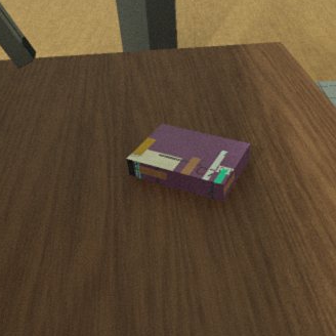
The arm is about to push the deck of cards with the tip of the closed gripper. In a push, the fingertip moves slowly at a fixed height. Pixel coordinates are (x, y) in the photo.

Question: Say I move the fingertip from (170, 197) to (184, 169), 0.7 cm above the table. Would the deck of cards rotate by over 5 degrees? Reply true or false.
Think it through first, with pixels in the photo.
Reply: In the photo, it goes mostly up.
The center of mass is at (190, 159).
The push's line passes through the center of mass.
Pushing up, through the center of mass, slides it with almost no turn.
Answer: false
